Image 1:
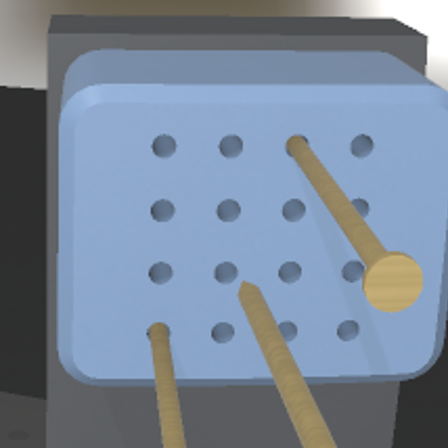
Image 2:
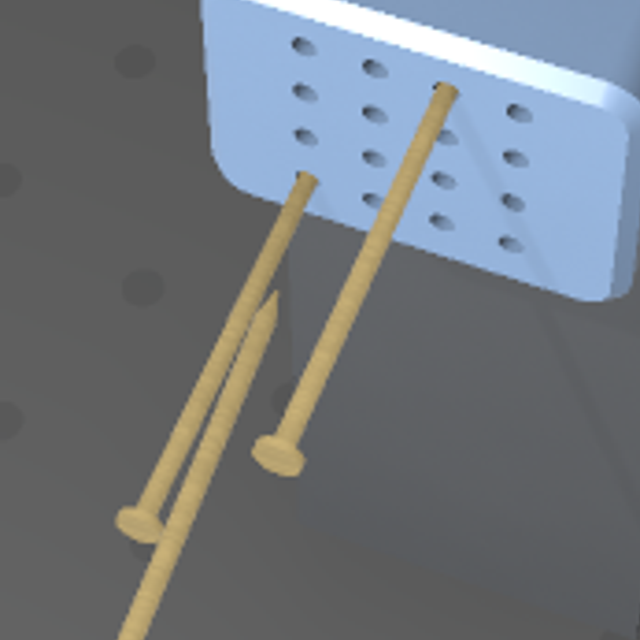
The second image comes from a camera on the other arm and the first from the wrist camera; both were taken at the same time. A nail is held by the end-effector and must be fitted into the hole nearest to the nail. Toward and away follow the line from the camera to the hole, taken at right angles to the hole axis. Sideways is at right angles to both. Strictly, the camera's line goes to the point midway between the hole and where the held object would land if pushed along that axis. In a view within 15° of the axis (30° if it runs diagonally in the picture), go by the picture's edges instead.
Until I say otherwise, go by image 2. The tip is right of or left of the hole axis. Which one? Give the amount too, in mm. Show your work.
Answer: Tip at [277, 291], hole at [374, 115]
Gap along the axis ≈ 24.8 mm
Pushed straight in, it lands at [363, 111]
Its miss has a component of 11.7 px left
Scale that way ≈ 9.23 px/mm
Offset = 11.7 / 9.23 = 1.3 mm
Answer: Left, 1.3 mm

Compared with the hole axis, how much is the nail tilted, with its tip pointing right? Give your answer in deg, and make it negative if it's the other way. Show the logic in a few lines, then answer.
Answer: Tip at [277, 291]
30 mm back along its center line: [173, 538]
If it were straight, that would be at [161, 533]
The difference has a component of 13.1 px right
At about 10.23 px/mm, that's 13.1 / 10.23 = 1.3 mm
Its rear end leans asin(1.3 / 30) = 2° that way, so its tip points left
Answer: -2
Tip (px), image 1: [243, 282]
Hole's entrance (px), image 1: [228, 210]
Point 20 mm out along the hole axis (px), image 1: [250, 266]
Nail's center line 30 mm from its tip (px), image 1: [306, 417]
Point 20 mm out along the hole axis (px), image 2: [306, 259]
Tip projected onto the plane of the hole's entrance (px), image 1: [218, 211]

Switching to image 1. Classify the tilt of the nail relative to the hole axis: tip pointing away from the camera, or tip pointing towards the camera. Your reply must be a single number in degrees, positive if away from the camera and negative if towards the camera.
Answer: -1

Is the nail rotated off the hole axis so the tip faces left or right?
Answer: Left

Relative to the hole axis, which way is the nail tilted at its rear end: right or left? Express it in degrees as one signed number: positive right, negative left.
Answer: 2
